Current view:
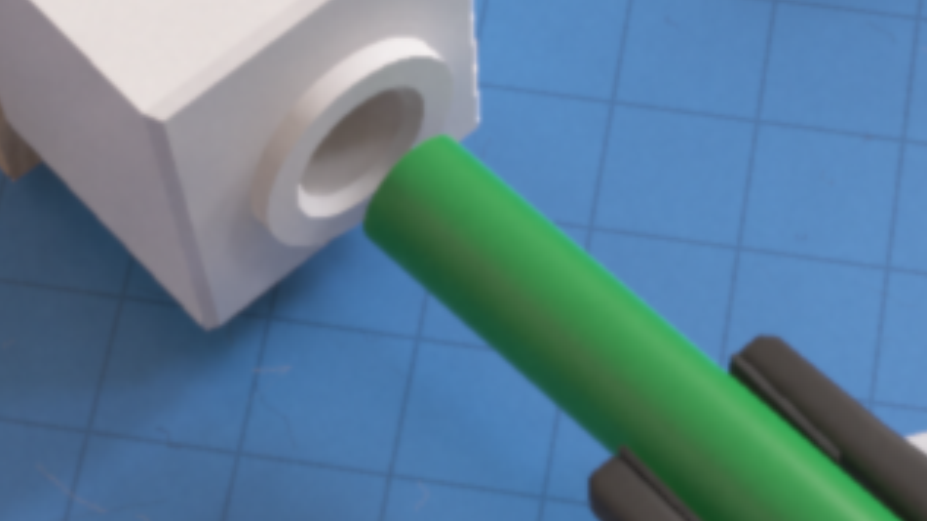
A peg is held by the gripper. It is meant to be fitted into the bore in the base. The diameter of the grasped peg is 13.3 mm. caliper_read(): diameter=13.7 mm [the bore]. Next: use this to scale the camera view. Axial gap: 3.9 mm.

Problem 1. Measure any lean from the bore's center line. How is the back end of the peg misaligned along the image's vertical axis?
Tilted up
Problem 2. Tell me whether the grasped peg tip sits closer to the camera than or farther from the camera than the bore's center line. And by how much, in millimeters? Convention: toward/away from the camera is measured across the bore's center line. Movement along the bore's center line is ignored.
Farther, 5.5 mm
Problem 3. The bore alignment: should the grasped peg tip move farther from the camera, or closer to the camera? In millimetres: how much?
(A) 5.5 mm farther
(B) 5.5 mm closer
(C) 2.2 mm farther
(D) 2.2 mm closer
B
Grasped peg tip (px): (410,188)
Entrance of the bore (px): (361,152)
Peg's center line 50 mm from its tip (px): (774,506)
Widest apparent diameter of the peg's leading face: 132 px
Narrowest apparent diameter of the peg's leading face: 54 px
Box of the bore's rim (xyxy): [309, 98, 413, 205]
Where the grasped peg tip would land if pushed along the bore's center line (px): (385,163)
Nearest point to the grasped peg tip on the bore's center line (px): (387,178)
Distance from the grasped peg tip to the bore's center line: 5.6 mm
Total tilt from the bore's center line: 3°
